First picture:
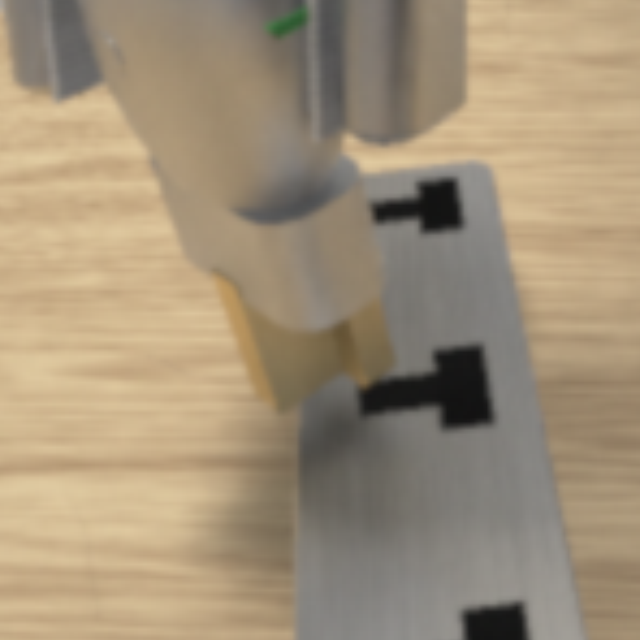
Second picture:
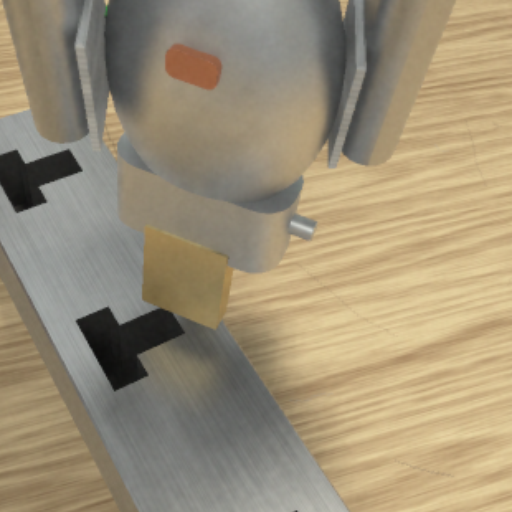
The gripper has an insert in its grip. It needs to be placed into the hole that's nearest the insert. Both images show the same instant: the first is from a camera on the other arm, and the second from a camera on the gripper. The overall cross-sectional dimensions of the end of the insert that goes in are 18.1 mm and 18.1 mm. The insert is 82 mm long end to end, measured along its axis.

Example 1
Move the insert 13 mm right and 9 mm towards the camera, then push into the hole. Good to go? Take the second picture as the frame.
No. That move goes the wrong way. Tilt the insert's tail end 2° left and 5° towards the camera, pivoting on its tip. Turn it 37° clockwise, as seen from its tail end. Move the insert 13 mm left and 9 mm towards the camera. Then guide it straight in.
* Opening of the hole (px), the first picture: (423, 390)
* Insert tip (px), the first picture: (315, 375)
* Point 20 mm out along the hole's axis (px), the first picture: (407, 284)
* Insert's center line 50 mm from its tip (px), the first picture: (227, 88)
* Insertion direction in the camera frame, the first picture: [0.05, 0.74, 0.68]
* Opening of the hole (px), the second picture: (136, 336)
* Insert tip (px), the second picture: (195, 288)
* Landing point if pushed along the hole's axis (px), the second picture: (194, 305)
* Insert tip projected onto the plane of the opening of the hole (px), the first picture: (322, 409)
